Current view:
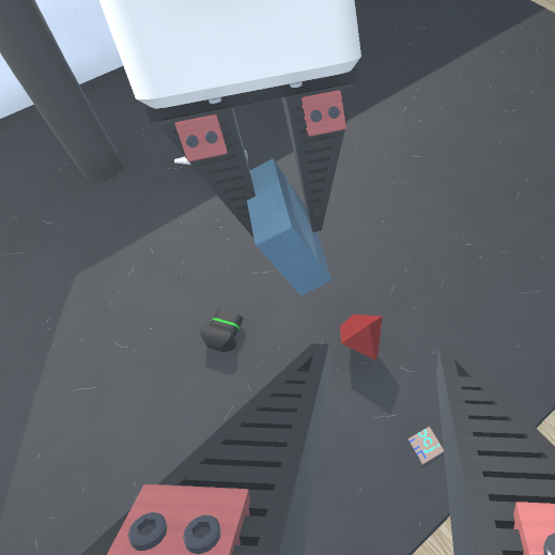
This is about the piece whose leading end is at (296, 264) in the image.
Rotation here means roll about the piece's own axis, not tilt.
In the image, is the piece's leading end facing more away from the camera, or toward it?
toward

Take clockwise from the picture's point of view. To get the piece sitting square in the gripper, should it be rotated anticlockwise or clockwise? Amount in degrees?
clockwise, 18.4°

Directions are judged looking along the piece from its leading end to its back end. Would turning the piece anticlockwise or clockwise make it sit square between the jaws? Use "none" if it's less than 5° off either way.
clockwise
